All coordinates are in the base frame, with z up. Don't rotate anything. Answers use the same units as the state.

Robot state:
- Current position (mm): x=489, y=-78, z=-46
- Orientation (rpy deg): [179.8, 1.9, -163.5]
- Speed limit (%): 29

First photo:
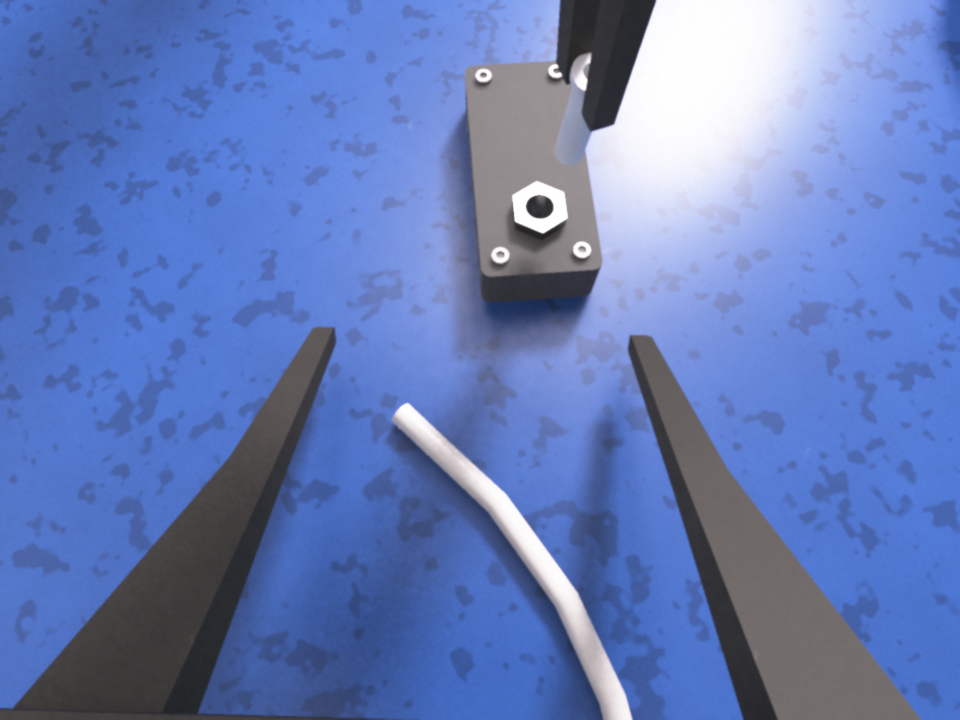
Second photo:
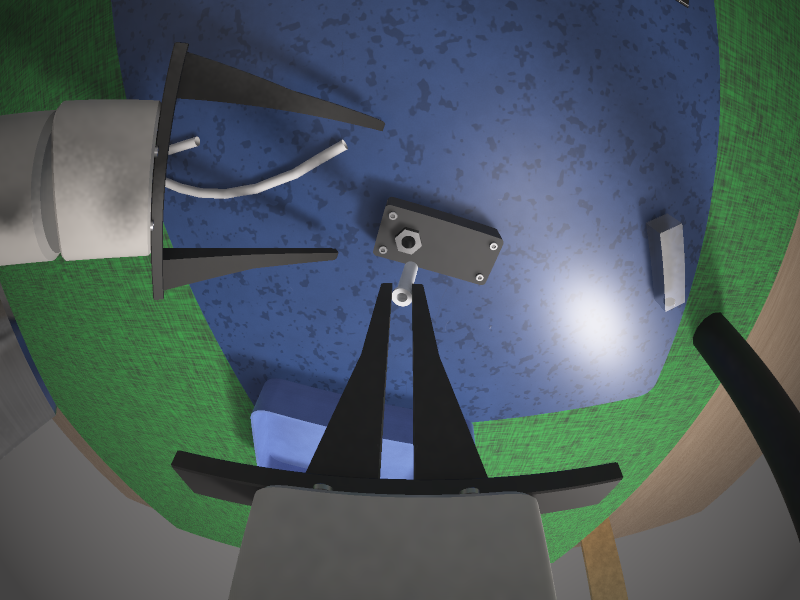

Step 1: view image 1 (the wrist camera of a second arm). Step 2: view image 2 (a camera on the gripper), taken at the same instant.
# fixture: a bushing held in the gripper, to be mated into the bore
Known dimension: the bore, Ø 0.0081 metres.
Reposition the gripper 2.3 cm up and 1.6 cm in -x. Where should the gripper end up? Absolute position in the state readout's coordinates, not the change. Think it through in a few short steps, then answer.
Now at x=489, y=-78, z=-46
Move by x=-16, y=0, z=23
x: 489 - 16 = 473
y: -78 + 0 = -78
z: -46 + 23 = -23
=> x=473, y=-78, z=-23
